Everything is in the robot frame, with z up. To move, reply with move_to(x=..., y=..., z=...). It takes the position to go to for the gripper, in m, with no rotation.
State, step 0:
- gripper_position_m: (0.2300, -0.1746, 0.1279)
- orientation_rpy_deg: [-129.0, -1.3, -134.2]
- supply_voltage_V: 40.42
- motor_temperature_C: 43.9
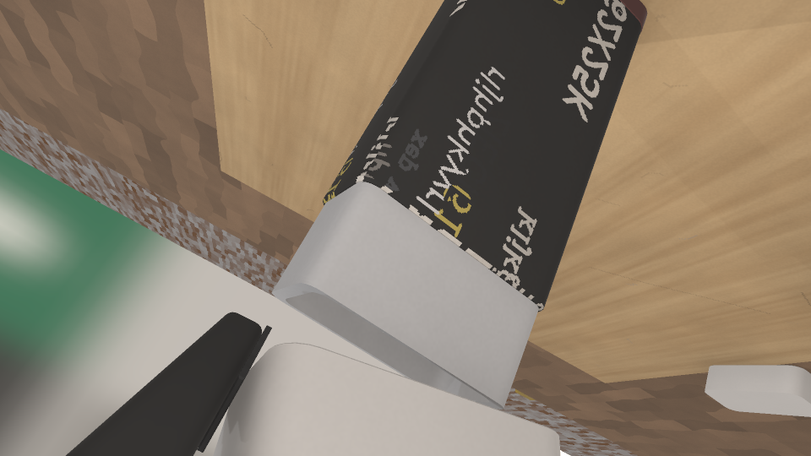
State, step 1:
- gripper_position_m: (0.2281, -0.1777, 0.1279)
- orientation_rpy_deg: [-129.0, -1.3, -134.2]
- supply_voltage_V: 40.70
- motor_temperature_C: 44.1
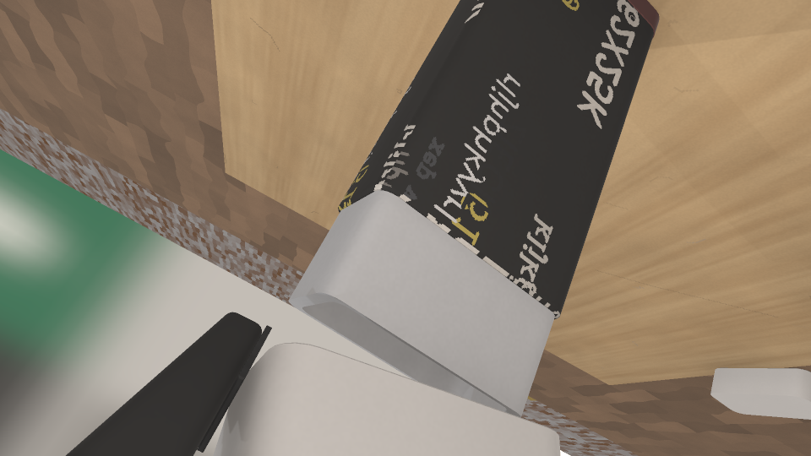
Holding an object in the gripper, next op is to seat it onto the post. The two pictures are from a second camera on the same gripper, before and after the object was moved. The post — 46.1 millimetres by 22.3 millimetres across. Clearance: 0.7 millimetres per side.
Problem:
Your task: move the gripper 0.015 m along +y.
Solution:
move_to(x=0.2281, y=-0.1627, z=0.1279)

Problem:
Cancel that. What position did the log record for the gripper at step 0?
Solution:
(0.2300, -0.1746, 0.1279)
